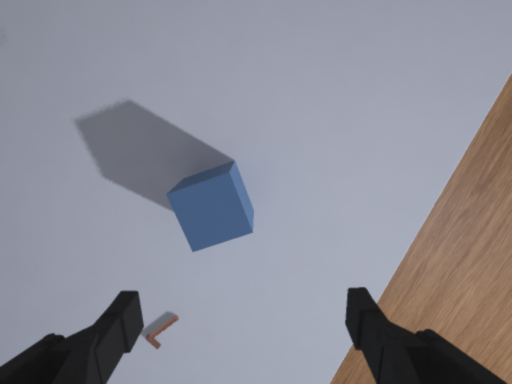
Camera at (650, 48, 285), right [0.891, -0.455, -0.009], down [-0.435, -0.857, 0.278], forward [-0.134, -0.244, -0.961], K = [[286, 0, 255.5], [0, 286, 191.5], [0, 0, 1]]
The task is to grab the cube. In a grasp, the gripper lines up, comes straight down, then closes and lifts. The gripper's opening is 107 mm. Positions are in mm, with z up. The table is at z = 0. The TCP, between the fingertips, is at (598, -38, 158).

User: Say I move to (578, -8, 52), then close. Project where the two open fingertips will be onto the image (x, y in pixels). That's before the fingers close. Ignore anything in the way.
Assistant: (151, 209) and (275, 207)

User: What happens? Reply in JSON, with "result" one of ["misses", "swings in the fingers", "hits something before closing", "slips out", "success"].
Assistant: {"result": "success"}

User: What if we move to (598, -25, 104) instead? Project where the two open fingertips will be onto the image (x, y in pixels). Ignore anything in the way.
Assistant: (162, 243) and (316, 240)

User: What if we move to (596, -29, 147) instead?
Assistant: (137, 285) and (330, 283)

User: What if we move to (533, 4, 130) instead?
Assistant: (33, 267) and (206, 264)

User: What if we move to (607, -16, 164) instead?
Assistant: (127, 276) and (349, 272)
